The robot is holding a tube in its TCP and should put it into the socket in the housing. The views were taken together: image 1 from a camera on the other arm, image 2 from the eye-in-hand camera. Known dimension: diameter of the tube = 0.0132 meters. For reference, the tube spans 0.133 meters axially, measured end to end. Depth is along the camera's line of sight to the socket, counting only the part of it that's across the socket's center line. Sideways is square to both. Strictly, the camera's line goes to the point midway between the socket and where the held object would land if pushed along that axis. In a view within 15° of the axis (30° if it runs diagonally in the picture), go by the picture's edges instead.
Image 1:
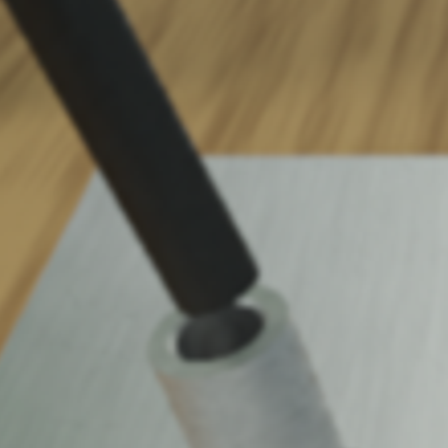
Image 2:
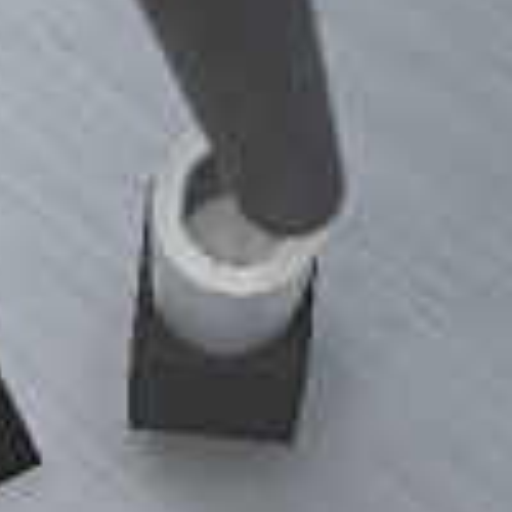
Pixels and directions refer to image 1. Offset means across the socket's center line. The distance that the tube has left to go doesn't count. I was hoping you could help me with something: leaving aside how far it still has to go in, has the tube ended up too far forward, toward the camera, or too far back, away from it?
forward

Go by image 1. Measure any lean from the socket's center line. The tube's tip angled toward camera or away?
toward

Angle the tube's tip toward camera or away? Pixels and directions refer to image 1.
away

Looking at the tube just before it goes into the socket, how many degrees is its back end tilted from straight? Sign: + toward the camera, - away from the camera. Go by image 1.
-6°

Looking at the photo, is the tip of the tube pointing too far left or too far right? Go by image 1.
It's pointing too far right.

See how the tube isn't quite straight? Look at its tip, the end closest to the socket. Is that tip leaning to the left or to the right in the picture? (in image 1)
Right

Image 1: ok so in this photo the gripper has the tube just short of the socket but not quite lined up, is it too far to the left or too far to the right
too far to the right
